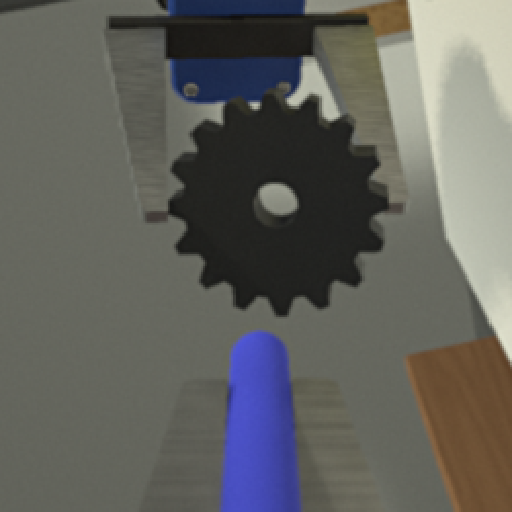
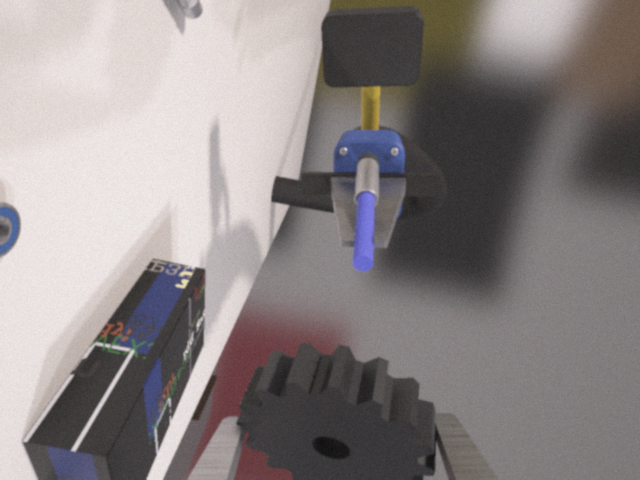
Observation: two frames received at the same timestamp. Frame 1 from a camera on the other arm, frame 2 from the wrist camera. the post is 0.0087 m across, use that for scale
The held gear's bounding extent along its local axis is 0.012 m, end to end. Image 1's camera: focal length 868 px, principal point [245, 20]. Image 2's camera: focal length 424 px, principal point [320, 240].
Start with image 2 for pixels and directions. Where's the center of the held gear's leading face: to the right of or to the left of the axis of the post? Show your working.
Leading end at [340, 407], post at [362, 263]
Gap along the axis ≈ 72.8 mm
Pushed straight on, it lands at [353, 253]
Its miss has a component of 10.0 px to the left
Scale that way ≈ 2.34 px/mm
Offset = 10.0 / 2.34 = 4.3 mm
Final answer: Left
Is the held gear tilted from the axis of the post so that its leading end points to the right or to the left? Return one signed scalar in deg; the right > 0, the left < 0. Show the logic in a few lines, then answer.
Leading end at [340, 407]
10 mm back along its center line: [332, 440]
If it were straight, that would be at [337, 440]
The difference has a component of 4.8 px to the left
At about 3.75 px/mm, that's 4.8 / 3.75 = 1.3 mm
Its rear end leans asin(1.3 / 10) = 7° that way, so its leading end points to the right
Final answer: +7
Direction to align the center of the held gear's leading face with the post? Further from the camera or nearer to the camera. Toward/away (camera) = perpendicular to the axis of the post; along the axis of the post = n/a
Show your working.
Image 2: leading end at [340, 407], post at [362, 263]
Image 1: leading end at [275, 206], post at [259, 358]
Let g be the gap along the axis, d the offset away from image 2's camera, and s the offset to the right in image 2
s ≈ -4.3 mm
In image 2 it looks 41.4 mm out along the axis: 0.62 g + 0.78 d + 0.01 s = 41.4
In image 1 it looks 33.7 mm out along the axis: 0.4 g - 0.92 d - 0.04 s = 33.7
Solving: g = 72.8 mm, d = -4.8 mm
Final answer: Further
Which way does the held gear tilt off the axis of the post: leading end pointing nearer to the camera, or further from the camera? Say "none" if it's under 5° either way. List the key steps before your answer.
Leading end at [340, 407]
10 mm back along its center line: [332, 440]
If it were straight, that would be at [337, 440]
The difference has a component of 0.2 px further from the camera
At about 2.01 px/mm, that's 0.2 / 2.01 = 0.1 mm
Its rear end leans asin(0.1 / 10) = 1° that way, so its leading end points nearer to the camera
Final answer: none
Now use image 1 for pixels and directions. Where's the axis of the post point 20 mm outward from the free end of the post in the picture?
[259, 310]
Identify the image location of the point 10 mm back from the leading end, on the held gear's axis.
[279, 196]
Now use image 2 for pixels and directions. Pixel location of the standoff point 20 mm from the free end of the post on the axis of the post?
[361, 295]
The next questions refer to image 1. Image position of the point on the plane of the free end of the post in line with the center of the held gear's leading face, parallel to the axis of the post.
[285, 326]
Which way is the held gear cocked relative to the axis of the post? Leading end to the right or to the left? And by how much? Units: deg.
Left, 7°
